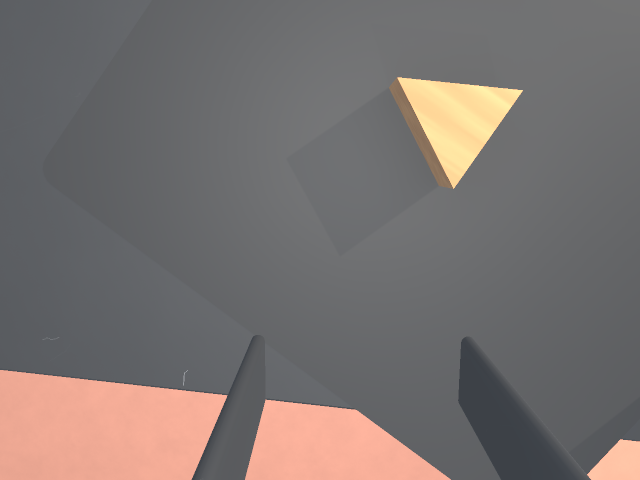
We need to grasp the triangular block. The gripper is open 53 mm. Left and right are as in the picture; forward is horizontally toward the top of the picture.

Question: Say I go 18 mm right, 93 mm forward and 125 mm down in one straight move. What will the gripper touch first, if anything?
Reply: Nothing
